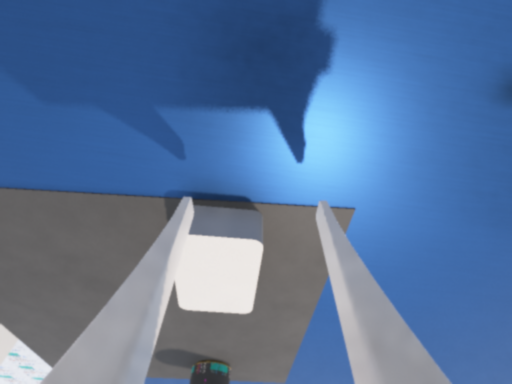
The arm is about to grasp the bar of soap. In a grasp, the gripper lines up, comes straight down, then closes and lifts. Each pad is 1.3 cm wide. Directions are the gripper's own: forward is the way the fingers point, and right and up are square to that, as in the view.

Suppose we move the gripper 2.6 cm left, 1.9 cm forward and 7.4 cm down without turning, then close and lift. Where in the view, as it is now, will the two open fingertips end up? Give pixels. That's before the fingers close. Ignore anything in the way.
[175, 261] and [262, 263]

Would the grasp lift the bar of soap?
Yes.

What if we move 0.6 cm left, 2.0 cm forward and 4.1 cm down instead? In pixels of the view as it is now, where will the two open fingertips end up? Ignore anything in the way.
[197, 230] and [293, 232]

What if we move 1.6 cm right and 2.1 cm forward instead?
[227, 182] and [338, 185]
